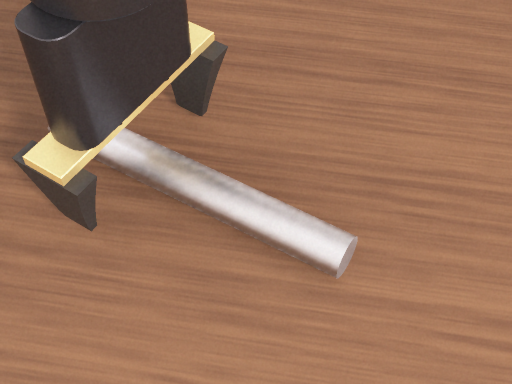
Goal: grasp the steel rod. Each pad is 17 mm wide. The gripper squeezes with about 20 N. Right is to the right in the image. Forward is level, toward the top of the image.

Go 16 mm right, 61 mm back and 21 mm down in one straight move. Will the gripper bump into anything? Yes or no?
Yes
